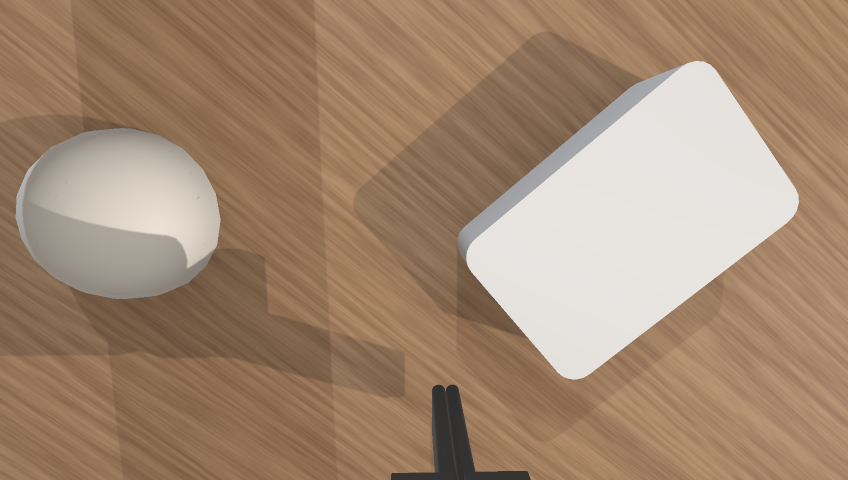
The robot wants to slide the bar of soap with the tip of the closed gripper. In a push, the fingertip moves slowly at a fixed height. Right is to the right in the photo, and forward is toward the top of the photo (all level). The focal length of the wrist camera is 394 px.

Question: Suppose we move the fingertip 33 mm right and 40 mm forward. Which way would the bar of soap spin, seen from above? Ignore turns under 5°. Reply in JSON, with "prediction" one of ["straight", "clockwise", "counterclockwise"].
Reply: {"prediction": "straight"}

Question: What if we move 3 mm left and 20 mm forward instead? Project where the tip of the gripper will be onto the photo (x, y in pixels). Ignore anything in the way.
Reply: (438, 354)

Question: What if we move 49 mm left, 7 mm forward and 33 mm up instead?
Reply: (258, 464)

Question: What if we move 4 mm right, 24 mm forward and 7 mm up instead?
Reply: (460, 350)

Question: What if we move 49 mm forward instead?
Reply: (446, 266)
